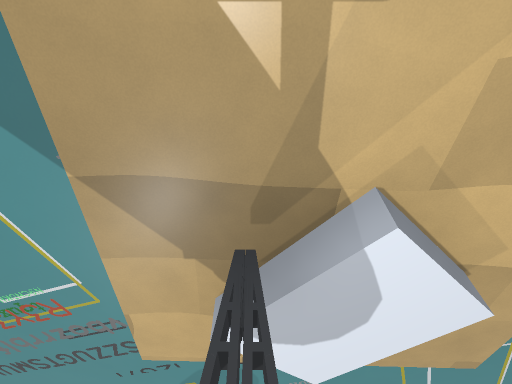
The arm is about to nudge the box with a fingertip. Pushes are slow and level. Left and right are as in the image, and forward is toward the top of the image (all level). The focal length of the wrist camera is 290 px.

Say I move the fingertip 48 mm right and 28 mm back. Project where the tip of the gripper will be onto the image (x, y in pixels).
(338, 292)

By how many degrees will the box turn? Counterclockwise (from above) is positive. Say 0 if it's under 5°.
-13

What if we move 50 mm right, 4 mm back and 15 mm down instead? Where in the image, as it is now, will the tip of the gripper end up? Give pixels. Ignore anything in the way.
(343, 239)

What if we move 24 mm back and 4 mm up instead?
(246, 294)
